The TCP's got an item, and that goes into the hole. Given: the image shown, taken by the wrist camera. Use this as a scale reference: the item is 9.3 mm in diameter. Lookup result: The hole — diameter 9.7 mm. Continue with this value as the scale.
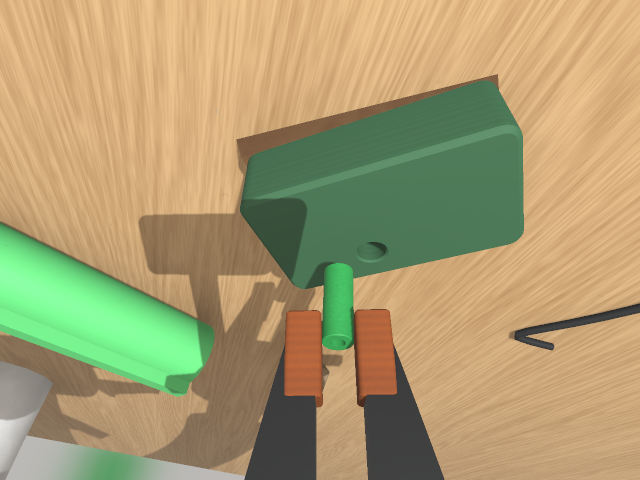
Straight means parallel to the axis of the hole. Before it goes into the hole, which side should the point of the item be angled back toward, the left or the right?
It should be angled back toward the left.

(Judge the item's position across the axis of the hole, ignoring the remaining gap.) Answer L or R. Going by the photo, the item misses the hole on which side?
L

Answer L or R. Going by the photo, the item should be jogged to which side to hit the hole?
R
